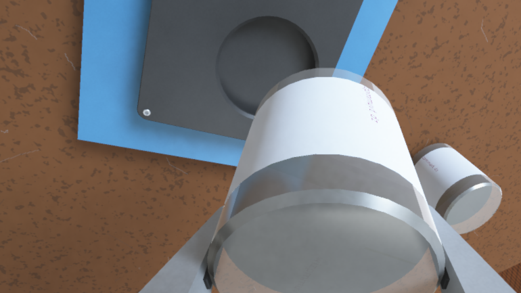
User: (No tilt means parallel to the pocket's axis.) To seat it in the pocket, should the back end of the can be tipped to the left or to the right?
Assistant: right

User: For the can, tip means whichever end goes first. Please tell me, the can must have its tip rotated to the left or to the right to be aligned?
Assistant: To the left.

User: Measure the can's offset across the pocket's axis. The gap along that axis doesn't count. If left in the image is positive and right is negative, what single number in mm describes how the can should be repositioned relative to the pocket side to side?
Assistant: +6.0 mm

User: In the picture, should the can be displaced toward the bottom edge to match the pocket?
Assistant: Yes

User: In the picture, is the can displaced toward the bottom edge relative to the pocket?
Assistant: No

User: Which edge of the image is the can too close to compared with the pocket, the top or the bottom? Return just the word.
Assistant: top
